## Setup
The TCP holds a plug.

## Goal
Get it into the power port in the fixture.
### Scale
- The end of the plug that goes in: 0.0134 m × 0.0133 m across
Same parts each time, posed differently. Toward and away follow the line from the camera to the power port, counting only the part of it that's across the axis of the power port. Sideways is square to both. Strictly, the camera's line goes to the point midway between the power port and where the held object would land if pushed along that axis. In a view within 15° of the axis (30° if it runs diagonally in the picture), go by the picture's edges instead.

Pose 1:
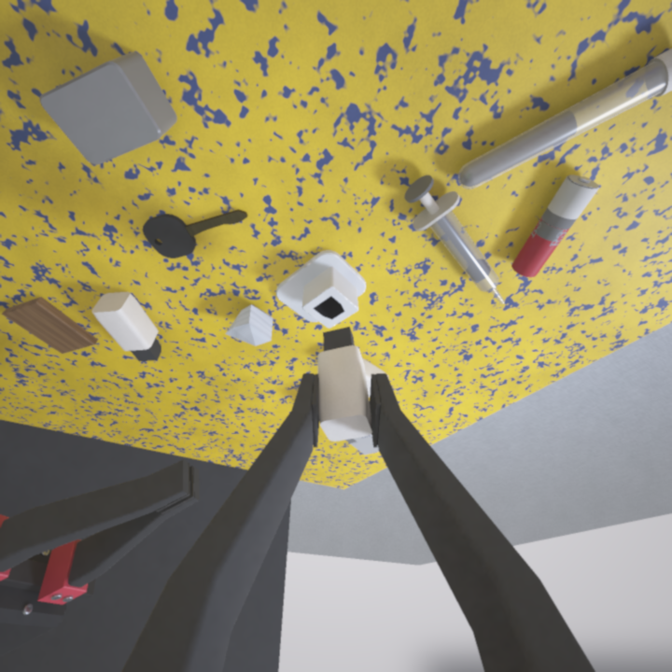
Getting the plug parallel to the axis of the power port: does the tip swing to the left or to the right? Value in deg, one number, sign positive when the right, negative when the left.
2
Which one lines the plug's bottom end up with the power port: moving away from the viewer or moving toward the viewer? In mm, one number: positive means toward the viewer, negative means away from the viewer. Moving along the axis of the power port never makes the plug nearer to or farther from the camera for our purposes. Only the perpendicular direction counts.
-6.3
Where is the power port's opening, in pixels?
[330, 309]

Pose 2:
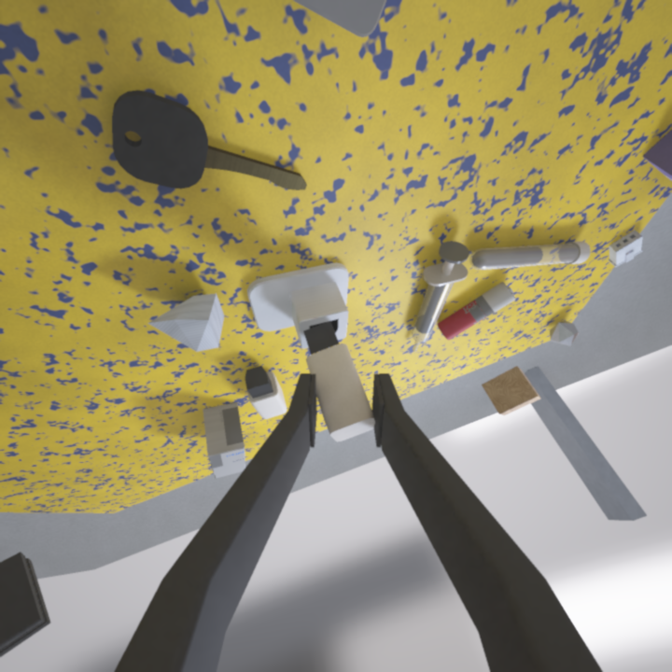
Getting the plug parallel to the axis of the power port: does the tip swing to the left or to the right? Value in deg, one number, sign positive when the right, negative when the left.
0
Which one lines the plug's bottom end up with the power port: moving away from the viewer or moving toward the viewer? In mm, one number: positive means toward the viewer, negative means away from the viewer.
0.0
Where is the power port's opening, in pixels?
[324, 330]

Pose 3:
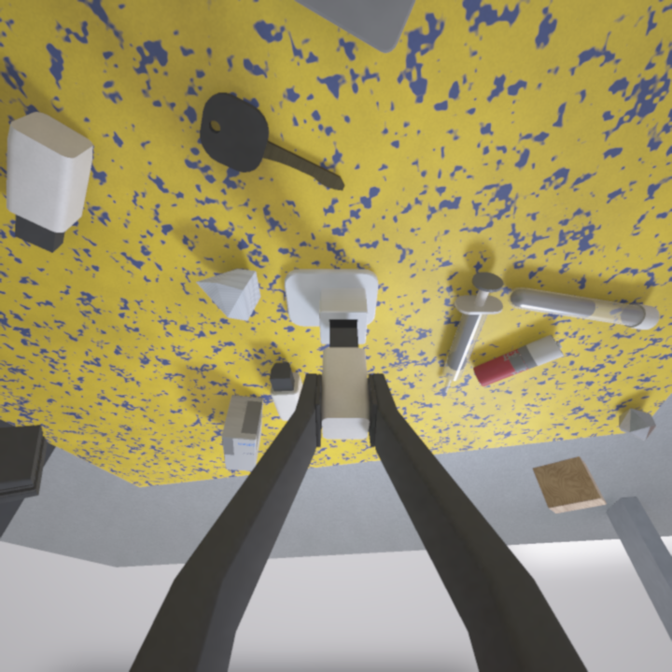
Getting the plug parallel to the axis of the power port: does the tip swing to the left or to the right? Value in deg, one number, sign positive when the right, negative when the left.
0
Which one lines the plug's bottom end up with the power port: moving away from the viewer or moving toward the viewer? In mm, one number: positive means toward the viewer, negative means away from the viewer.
0.0
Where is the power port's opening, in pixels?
[343, 329]

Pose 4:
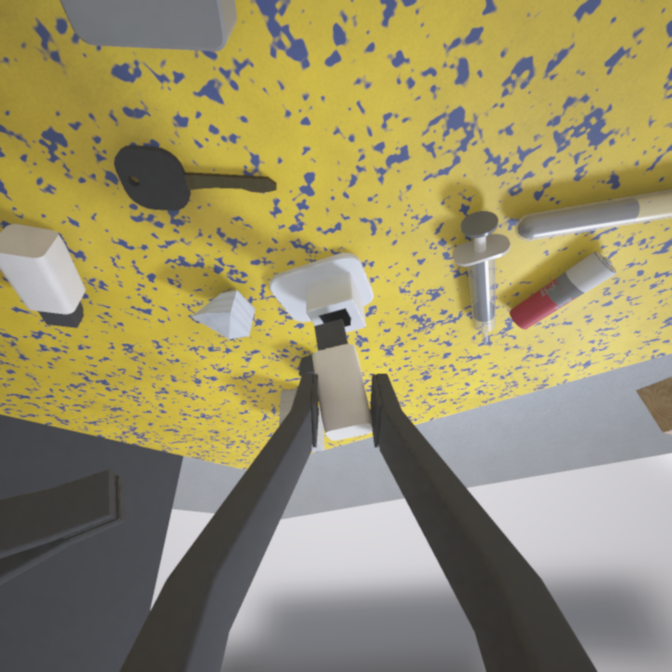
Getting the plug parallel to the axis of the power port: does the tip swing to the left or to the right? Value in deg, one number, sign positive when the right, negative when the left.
7
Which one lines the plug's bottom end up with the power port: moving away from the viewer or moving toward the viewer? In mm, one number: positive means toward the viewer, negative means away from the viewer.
-2.0
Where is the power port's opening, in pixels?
[336, 320]

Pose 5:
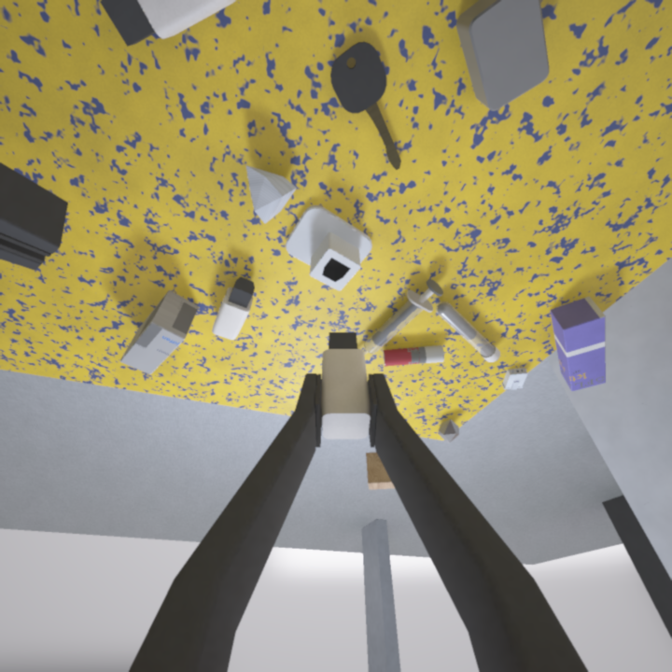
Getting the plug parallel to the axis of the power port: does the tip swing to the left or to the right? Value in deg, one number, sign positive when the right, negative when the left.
1
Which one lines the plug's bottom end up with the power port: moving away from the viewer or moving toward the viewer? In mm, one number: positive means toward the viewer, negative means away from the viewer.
2.6
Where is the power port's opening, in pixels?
[334, 271]

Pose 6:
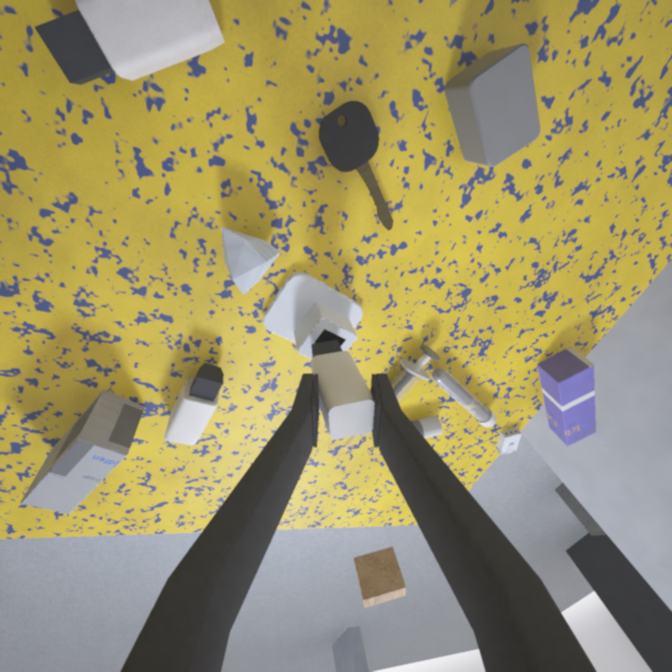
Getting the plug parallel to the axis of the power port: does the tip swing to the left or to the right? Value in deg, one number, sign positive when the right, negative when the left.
3
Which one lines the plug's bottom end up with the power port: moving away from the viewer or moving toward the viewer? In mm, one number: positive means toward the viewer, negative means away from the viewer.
2.1
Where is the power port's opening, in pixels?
[327, 344]

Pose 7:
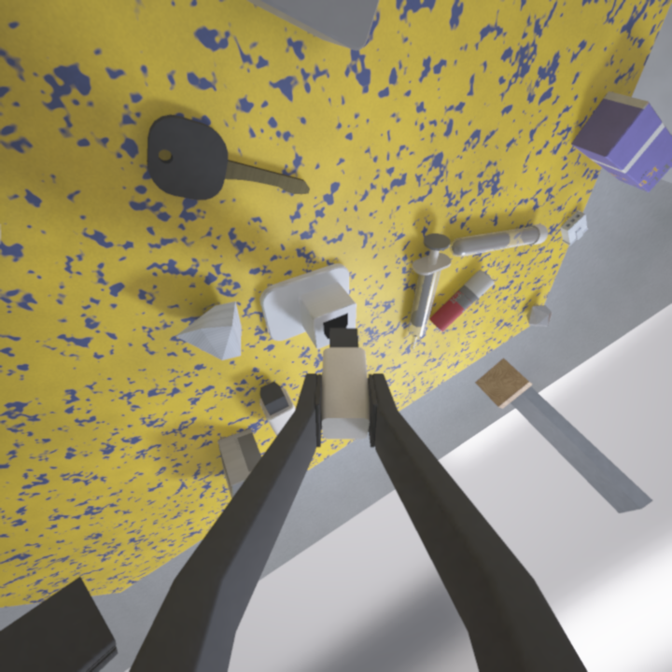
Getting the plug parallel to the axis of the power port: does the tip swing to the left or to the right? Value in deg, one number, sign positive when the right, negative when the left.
-24
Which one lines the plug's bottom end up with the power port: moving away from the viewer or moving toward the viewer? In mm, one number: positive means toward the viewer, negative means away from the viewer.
-0.1
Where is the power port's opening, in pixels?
[336, 327]

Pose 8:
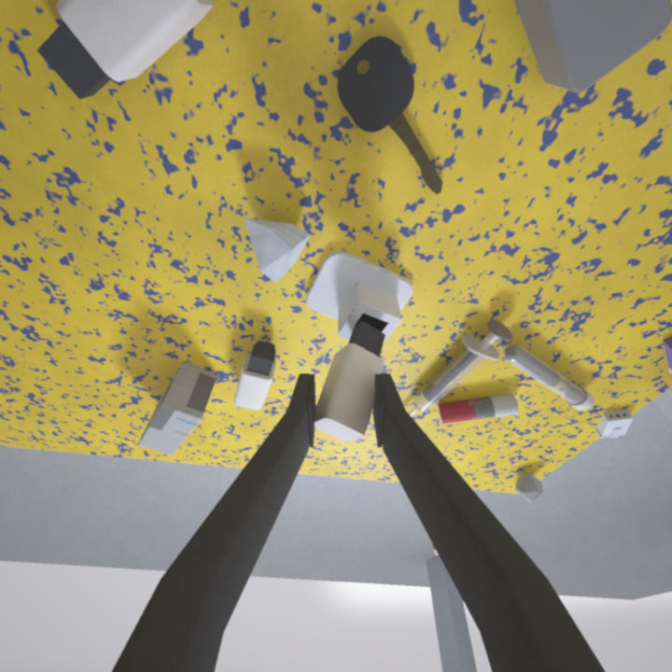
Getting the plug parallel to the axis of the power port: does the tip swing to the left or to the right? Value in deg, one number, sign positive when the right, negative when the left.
-17
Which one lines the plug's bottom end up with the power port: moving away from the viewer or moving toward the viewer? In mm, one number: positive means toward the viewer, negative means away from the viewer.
0.7
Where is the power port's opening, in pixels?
[369, 327]
